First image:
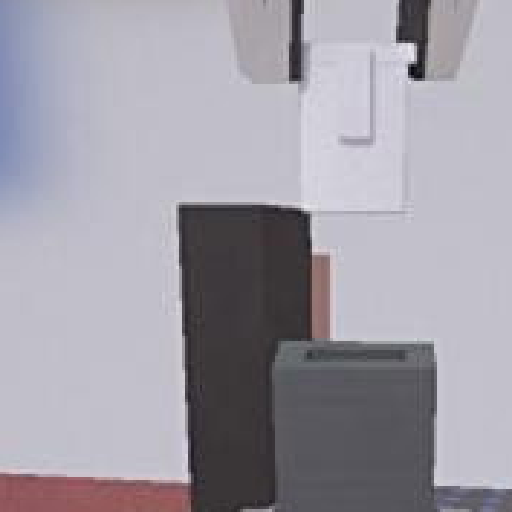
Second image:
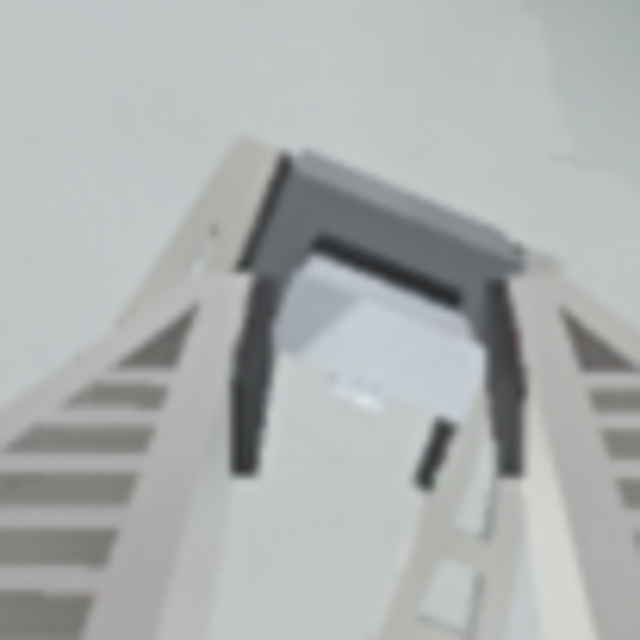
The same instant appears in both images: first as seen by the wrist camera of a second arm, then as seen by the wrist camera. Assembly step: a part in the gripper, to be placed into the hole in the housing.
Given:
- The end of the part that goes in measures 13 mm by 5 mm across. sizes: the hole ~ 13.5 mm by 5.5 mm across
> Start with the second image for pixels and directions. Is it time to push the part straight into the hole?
Yes. It's lined up and straight, so slide it straight in.
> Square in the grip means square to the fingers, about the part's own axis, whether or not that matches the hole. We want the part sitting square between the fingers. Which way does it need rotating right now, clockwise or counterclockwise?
It needs rotating counterclockwise, by 22°.
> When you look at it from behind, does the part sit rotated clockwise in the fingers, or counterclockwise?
clockwise
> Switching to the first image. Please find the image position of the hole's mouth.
(355, 354)
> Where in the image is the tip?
(354, 210)
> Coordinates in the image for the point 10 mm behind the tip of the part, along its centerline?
(354, 127)
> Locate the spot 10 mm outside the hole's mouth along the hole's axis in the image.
(355, 280)
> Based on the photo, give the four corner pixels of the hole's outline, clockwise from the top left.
(306, 349), (405, 349), (406, 360), (304, 360)
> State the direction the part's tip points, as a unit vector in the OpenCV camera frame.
[-0.01, 0.92, 0.40]
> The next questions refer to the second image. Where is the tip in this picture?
(377, 316)
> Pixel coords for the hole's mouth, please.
(379, 290)
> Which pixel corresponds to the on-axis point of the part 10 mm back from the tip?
(378, 331)
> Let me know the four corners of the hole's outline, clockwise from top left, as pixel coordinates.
(317, 229), (466, 291), (441, 351), (292, 289)
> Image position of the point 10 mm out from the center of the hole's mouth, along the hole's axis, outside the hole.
(379, 303)
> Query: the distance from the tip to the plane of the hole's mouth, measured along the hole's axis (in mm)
18.9
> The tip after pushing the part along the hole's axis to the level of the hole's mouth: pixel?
(377, 290)
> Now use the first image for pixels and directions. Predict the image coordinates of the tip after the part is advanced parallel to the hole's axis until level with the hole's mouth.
(354, 354)
